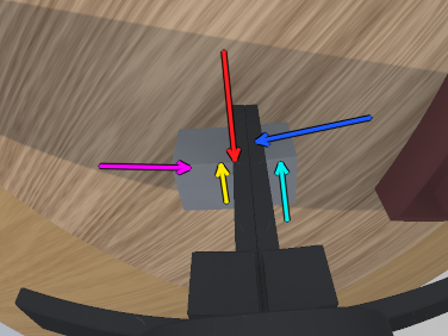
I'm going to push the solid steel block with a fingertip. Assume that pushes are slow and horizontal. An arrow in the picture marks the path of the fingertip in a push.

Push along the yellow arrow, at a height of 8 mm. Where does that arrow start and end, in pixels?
From (226, 201) to (221, 165)

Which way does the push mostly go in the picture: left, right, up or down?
up

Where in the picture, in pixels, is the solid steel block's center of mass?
(236, 167)

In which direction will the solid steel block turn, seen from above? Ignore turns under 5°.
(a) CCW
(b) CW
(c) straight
b
